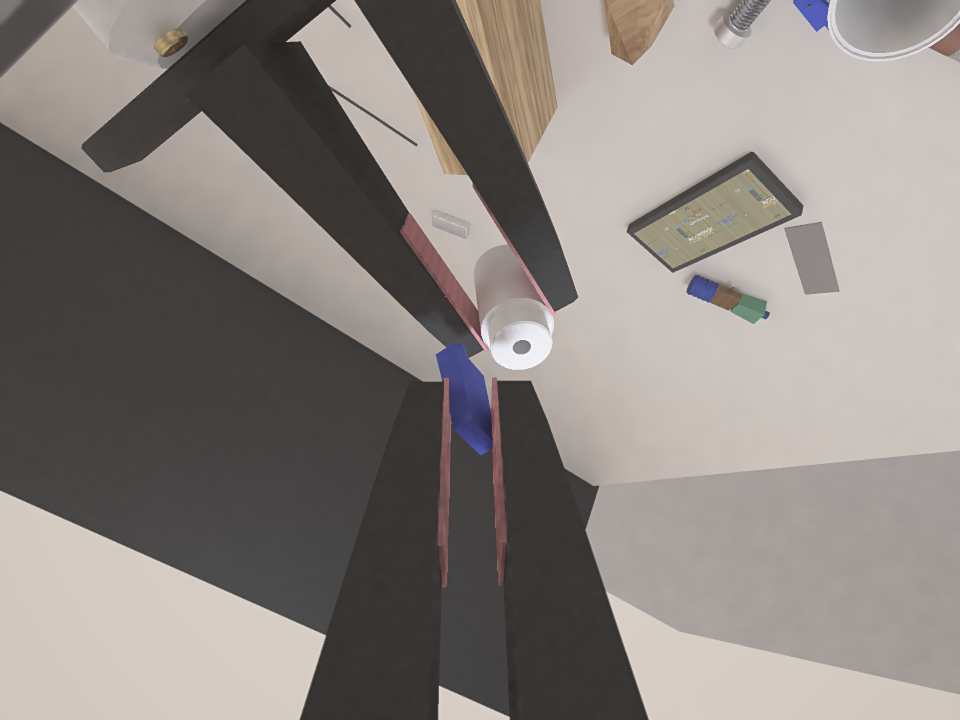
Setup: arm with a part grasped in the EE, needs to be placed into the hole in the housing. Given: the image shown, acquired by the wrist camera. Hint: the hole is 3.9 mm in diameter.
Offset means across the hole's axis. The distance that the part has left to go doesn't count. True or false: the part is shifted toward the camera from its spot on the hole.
True
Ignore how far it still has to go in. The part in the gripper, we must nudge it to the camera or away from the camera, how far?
Away from the camera, 2.1 mm.
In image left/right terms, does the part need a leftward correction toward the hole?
No
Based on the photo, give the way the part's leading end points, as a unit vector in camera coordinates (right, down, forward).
[-0.16, -0.60, 0.78]
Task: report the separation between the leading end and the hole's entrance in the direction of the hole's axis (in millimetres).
0.3 mm
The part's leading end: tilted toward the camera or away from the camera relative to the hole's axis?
Away
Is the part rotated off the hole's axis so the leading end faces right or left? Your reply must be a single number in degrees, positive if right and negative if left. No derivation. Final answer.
-5
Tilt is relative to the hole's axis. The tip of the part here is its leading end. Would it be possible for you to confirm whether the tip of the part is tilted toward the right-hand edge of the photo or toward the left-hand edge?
It is tilted toward the left-hand edge.
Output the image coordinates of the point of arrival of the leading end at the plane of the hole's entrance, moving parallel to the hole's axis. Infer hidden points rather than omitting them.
[456, 349]
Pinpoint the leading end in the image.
[456, 350]
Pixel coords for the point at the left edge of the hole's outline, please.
[512, 348]
